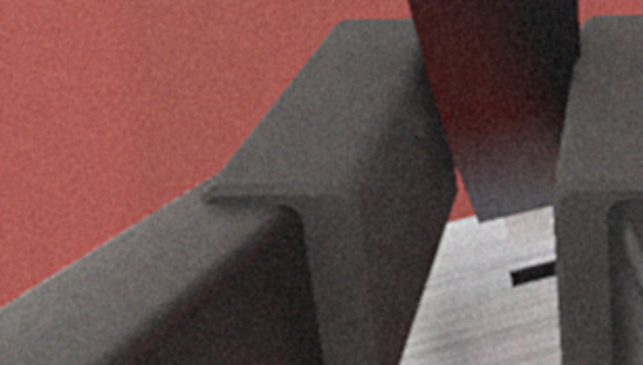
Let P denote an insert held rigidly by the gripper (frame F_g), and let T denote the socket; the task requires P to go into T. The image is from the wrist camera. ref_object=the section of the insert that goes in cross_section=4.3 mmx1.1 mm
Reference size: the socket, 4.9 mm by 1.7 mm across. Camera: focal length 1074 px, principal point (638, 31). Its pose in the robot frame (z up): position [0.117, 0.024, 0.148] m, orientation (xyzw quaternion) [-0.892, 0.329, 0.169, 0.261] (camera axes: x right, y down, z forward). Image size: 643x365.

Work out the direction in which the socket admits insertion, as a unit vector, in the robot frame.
[-0.50, 0.14, -0.86]
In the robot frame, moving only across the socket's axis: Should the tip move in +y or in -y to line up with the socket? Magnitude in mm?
0.2 mm +y
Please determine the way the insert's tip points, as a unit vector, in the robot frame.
[-0.56, -0.12, -0.82]
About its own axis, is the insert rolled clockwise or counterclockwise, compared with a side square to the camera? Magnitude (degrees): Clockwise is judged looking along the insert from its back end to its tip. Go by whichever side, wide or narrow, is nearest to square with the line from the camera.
4° counterclockwise
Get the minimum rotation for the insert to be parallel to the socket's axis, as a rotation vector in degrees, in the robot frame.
[13, -4, -8]
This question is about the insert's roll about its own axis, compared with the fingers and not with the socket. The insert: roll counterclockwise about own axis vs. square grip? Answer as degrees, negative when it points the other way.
16
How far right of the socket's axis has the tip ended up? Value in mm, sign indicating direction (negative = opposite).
0.2
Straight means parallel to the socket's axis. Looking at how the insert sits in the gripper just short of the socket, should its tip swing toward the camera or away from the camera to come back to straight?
Its tip should swing 16° away from the camera.
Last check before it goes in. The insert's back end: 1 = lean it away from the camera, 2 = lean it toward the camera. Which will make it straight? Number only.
2
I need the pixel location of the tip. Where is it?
(531, 239)
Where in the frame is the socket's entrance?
(534, 273)
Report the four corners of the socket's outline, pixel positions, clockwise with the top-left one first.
(509, 271), (556, 259), (559, 274), (513, 287)
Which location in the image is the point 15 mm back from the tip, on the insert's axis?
(513, 131)
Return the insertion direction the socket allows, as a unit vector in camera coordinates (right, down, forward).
[-0.03, 0.55, 0.84]
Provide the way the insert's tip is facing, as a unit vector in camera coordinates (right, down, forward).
[0.04, 0.75, 0.66]
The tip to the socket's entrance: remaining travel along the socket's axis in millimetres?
9.1 mm
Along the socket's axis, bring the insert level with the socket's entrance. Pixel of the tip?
(536, 273)
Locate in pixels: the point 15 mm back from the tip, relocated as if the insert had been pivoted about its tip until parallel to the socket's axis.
(521, 171)
